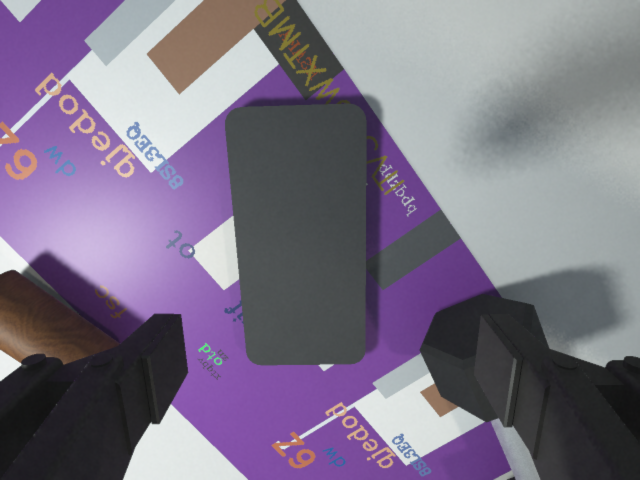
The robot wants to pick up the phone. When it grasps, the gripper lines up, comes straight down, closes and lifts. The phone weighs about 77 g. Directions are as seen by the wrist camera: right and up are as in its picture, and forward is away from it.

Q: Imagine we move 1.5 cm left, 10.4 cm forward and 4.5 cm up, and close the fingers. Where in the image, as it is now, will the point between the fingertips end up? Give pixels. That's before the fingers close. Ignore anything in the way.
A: (298, 212)

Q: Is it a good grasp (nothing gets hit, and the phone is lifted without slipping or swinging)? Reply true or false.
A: true
